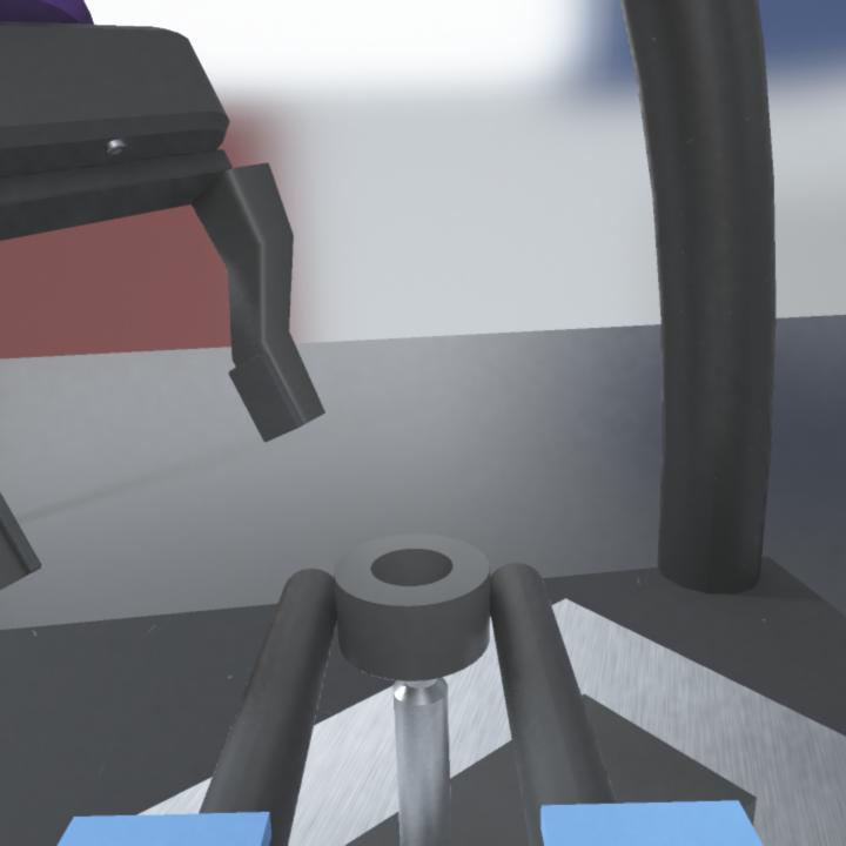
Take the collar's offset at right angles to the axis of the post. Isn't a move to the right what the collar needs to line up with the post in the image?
Yes
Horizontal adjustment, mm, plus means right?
0.7 mm
